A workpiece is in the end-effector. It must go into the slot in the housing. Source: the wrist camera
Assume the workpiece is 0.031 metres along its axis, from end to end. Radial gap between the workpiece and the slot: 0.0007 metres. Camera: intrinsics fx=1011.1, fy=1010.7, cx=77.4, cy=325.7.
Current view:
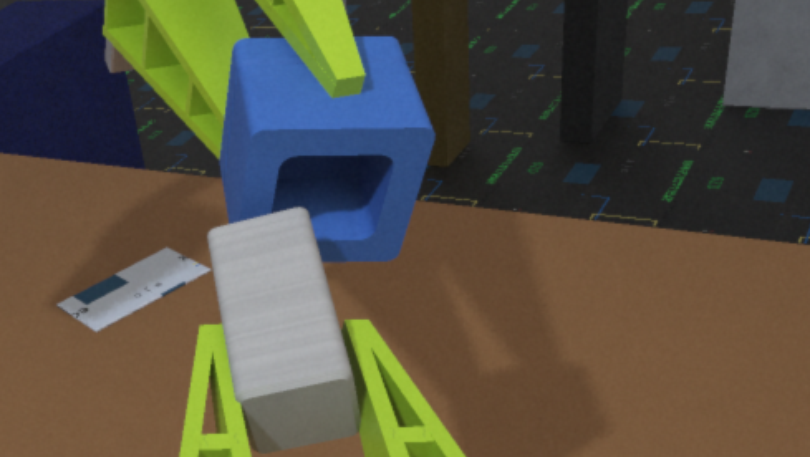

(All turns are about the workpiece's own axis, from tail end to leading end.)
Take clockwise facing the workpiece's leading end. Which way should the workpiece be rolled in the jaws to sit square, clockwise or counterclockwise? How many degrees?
17° counterclockwise

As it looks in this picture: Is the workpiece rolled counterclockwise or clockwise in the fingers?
Counterclockwise

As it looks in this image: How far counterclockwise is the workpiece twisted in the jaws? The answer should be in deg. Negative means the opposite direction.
+17
